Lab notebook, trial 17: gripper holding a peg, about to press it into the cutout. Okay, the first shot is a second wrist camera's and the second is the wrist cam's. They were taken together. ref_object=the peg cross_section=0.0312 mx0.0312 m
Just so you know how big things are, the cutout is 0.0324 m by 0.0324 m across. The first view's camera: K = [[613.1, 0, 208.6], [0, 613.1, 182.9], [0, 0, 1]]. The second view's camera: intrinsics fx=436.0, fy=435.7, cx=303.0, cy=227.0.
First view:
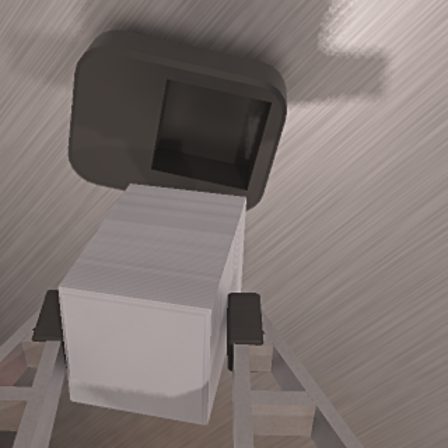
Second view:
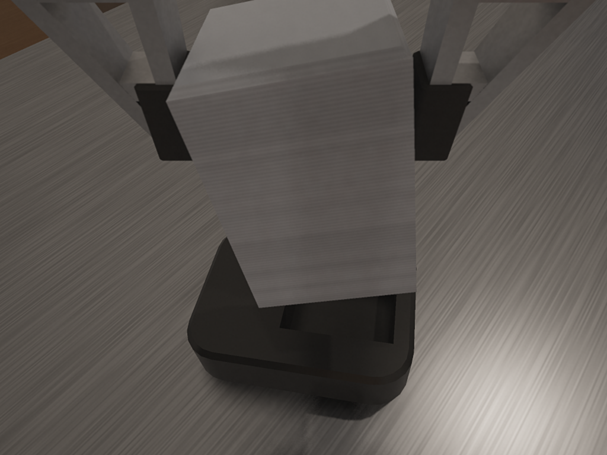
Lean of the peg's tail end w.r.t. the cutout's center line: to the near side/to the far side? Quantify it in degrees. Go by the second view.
far side, 5°
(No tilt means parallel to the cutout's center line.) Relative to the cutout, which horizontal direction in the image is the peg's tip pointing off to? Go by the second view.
Right
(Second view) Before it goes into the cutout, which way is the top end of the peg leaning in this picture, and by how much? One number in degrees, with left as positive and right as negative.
7°
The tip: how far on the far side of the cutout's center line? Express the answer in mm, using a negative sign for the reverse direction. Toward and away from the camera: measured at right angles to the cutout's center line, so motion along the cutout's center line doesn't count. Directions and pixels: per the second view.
-12
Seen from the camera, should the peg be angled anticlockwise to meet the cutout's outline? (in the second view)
No
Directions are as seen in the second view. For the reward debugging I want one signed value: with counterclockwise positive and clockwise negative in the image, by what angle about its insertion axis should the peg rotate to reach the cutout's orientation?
-11°
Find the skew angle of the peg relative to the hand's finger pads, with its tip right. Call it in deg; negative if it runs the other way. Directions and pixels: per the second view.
+11
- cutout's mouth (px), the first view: (208, 137)
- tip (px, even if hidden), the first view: (188, 238)
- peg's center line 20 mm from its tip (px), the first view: (169, 280)
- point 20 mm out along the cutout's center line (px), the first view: (202, 169)
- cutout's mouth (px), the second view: (342, 287)
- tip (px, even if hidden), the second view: (333, 246)
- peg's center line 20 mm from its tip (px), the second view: (319, 176)
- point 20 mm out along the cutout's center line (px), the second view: (342, 247)
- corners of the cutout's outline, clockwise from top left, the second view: (300, 241), (399, 251), (393, 343), (279, 327)
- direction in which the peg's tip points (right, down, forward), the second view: [0.19, 0.70, 0.69]
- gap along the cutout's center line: 36 mm
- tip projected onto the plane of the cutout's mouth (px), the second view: (336, 324)
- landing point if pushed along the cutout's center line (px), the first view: (201, 170)
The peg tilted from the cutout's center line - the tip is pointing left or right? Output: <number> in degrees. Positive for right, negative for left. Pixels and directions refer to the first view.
+7
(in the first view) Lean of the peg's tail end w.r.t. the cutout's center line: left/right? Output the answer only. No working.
left
